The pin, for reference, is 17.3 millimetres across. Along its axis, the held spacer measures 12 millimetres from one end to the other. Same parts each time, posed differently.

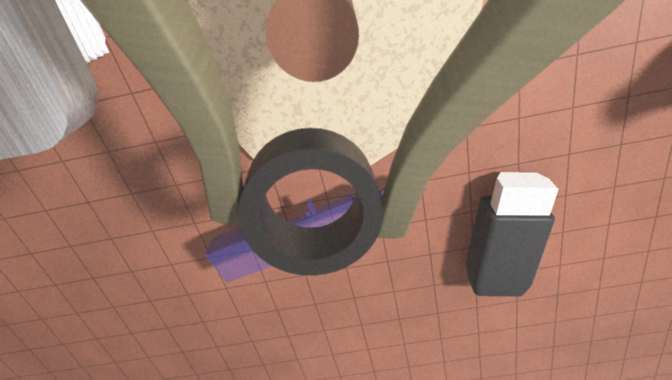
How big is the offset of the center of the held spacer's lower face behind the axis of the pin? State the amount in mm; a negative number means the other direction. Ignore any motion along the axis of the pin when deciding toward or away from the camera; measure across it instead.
+30
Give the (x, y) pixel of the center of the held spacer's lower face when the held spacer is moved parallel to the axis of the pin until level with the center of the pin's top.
(312, 179)
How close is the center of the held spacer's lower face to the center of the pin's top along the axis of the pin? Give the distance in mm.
Can't tell exactly when looking along the axis: about 0 to 10 mm. A side view would settle it.

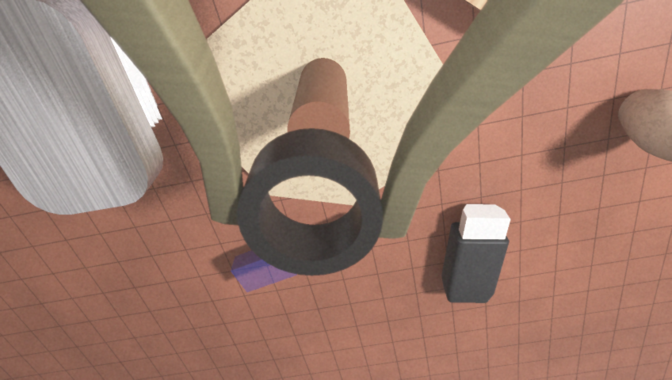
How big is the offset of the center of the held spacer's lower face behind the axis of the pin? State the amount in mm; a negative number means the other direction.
0
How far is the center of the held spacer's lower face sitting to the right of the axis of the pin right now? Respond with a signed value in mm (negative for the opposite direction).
0
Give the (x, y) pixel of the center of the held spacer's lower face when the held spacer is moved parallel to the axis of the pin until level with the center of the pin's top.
(318, 132)
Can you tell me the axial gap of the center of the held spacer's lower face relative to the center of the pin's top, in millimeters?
30 mm

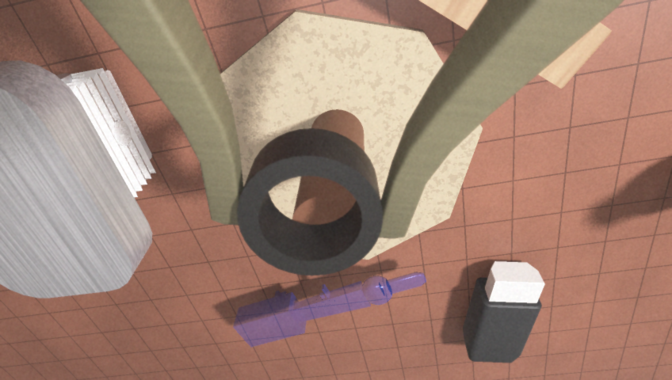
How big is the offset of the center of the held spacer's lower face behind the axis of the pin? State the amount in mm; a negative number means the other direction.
-11
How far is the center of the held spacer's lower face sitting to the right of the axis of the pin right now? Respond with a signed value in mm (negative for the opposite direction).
-4
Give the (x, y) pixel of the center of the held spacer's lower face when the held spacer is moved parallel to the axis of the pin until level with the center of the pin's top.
(313, 184)
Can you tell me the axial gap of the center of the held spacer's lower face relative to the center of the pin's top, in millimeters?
1 mm

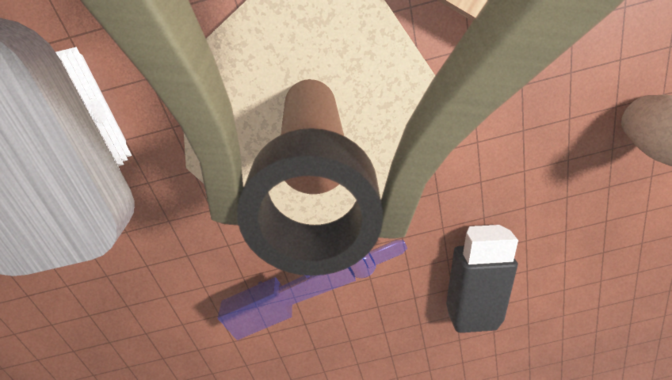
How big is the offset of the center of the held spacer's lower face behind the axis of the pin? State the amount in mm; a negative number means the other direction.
0
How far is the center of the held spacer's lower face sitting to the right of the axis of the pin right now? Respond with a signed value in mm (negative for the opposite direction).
0
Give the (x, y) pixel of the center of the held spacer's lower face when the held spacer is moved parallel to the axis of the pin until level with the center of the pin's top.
(312, 162)
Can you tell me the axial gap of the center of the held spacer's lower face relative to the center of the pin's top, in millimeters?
13 mm

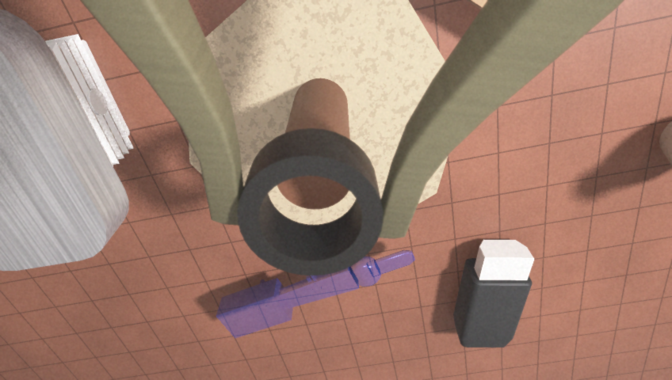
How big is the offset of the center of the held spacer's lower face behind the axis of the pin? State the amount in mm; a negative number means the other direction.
0
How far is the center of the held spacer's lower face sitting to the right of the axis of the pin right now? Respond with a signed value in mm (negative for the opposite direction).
0
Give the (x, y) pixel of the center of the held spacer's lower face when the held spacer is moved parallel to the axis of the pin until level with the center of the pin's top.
(313, 177)
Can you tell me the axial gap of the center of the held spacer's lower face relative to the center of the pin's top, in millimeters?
5 mm
